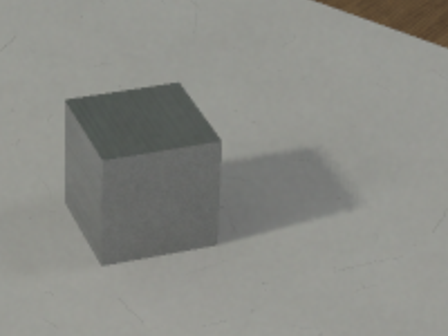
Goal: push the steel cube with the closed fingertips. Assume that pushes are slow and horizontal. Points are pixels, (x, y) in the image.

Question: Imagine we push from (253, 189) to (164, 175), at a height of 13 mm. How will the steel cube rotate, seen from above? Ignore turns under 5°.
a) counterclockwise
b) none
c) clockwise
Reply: a
